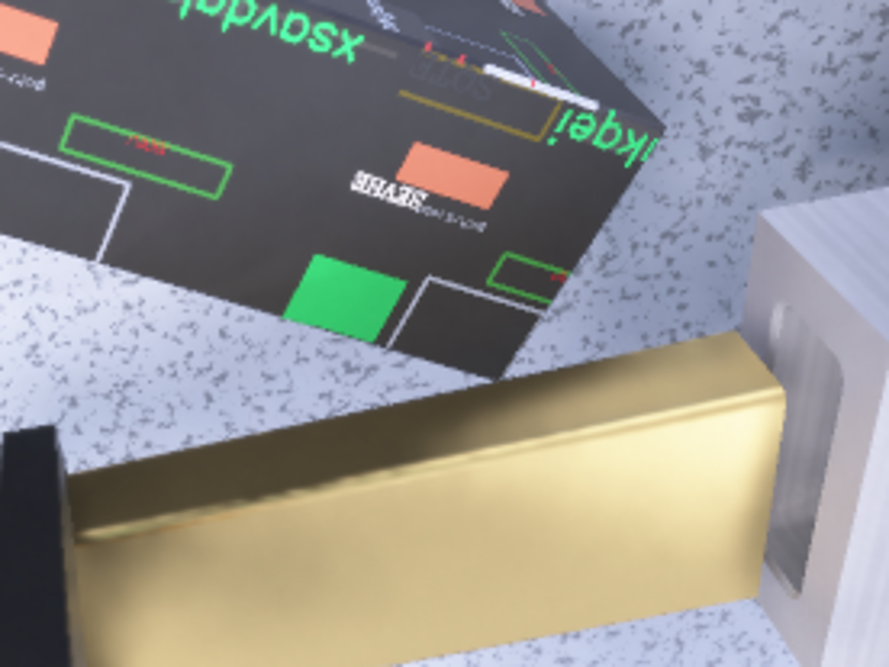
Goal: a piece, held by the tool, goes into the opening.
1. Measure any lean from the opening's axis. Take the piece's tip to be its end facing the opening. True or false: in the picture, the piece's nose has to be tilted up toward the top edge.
False
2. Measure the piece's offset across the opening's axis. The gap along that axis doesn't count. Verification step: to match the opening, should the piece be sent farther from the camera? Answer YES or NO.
NO
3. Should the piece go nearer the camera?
Yes
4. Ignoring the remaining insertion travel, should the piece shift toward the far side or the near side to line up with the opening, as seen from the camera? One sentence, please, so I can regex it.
It should shift toward the near side.
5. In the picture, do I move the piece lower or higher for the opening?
Move it higher in the picture.
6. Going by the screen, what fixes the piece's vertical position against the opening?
Bring it higher
